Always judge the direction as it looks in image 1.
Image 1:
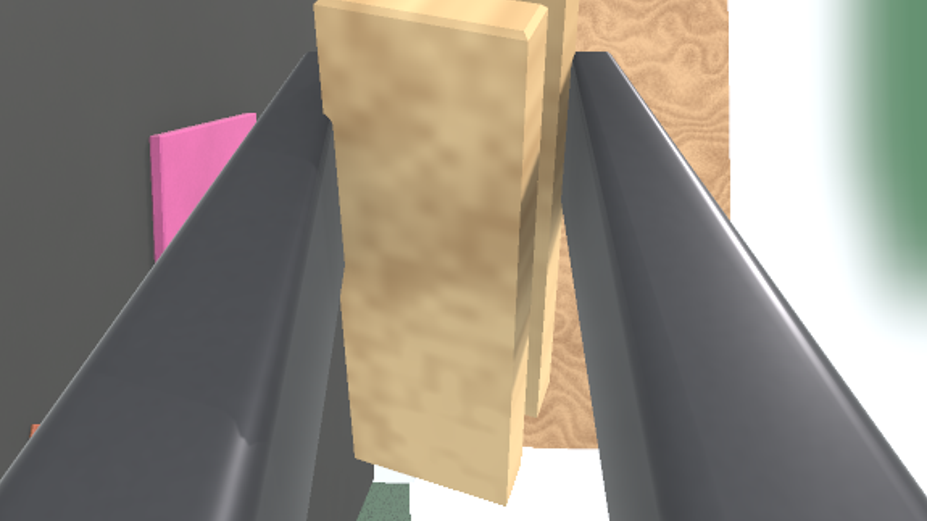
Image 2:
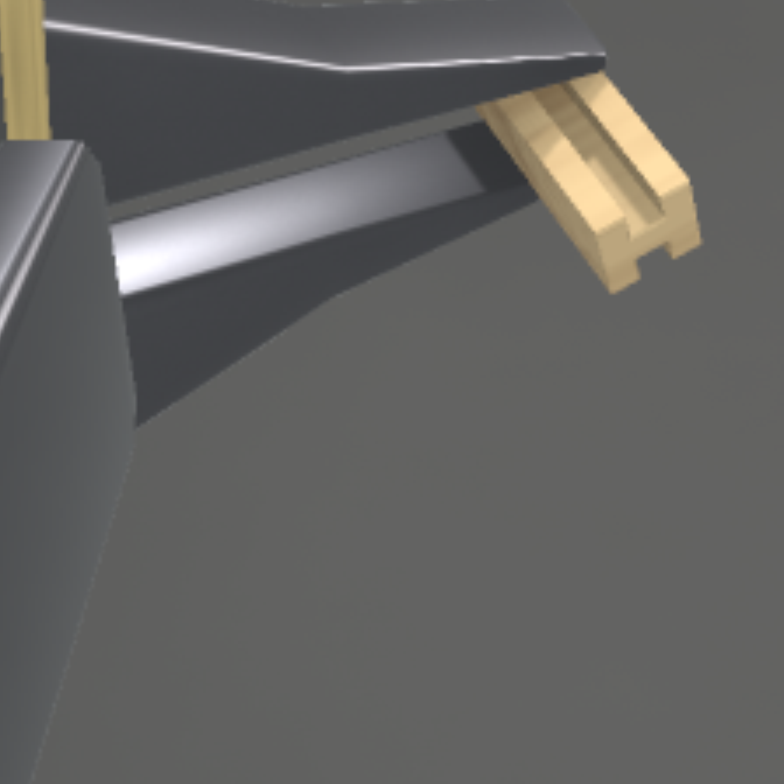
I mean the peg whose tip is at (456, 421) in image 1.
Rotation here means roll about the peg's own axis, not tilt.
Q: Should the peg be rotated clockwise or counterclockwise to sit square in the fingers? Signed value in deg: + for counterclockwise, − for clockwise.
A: 20
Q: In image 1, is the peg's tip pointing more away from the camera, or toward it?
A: Away
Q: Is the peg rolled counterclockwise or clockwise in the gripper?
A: Clockwise
